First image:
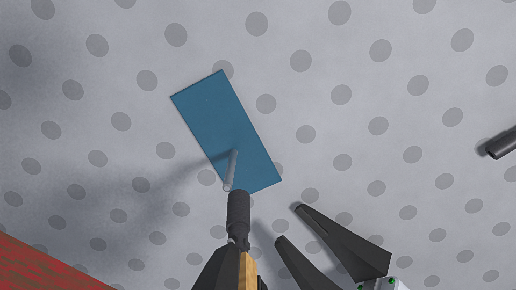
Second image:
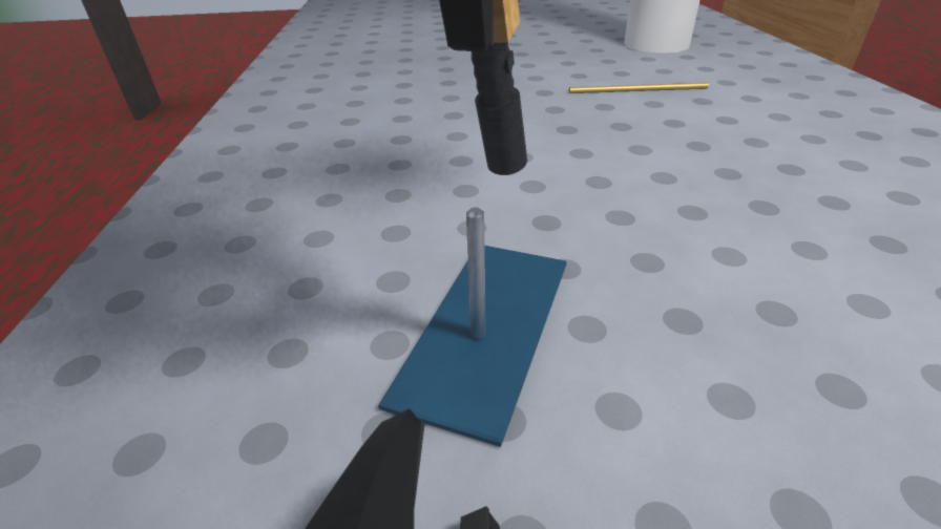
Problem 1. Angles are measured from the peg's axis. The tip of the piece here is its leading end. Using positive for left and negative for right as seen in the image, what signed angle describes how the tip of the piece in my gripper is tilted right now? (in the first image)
4.5°
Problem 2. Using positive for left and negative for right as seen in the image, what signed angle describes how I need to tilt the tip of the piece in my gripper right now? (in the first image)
-4.5°
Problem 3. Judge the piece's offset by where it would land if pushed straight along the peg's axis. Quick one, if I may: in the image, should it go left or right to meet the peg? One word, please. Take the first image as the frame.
left
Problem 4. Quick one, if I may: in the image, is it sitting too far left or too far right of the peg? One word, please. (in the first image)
right
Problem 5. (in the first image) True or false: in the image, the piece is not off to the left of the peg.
True
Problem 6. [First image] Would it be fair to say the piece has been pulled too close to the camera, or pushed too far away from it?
pulled
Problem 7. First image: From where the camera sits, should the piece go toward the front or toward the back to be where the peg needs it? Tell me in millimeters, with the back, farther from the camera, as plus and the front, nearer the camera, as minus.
+7 mm
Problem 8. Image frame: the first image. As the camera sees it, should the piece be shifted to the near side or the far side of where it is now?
the far side
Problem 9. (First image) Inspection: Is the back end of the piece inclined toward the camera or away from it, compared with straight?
The back end is inclined 13.7° away from the camera.
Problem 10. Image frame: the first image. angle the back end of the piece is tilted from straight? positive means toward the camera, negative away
-13.7°
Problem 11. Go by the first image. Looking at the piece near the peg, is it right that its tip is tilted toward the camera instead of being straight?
Yes
